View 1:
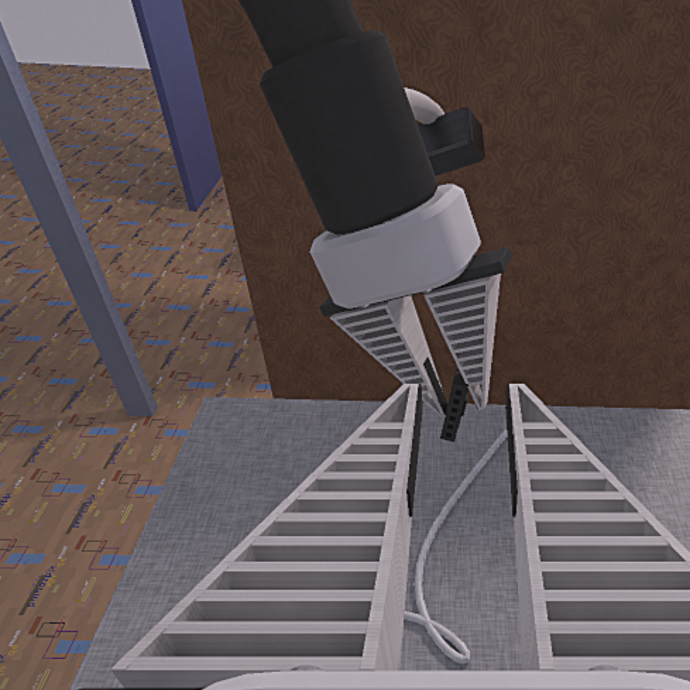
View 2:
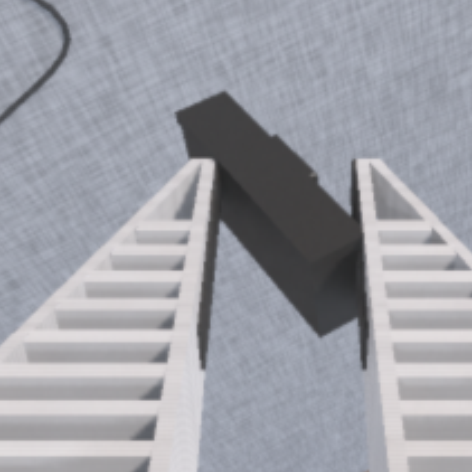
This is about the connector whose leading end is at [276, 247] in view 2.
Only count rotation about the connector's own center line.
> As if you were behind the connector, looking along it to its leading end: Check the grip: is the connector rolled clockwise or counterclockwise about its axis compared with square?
Counterclockwise
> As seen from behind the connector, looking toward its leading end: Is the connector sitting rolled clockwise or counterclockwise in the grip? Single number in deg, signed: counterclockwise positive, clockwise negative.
31
